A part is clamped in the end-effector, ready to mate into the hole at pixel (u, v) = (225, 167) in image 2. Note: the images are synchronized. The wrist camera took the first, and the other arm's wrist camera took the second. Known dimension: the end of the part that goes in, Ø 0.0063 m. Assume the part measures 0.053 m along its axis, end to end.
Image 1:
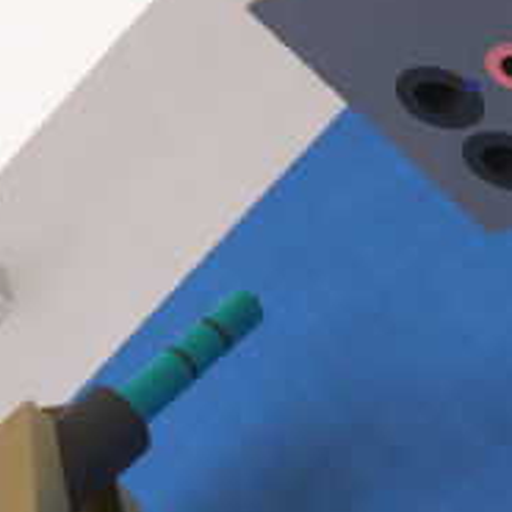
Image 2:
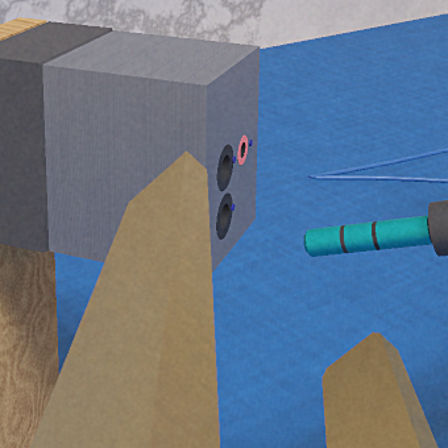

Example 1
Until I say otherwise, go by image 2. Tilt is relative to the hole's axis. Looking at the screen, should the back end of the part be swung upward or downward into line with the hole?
downward
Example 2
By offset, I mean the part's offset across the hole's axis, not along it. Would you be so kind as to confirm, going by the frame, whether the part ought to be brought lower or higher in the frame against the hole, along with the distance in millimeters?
Higher, 15.1 mm
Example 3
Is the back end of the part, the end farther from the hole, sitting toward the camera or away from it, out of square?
Toward the camera
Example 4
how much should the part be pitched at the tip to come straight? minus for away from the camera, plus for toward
+7°
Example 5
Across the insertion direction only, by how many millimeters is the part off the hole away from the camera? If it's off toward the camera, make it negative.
-23.1 mm
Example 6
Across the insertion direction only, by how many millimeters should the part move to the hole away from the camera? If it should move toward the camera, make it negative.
+23.1 mm
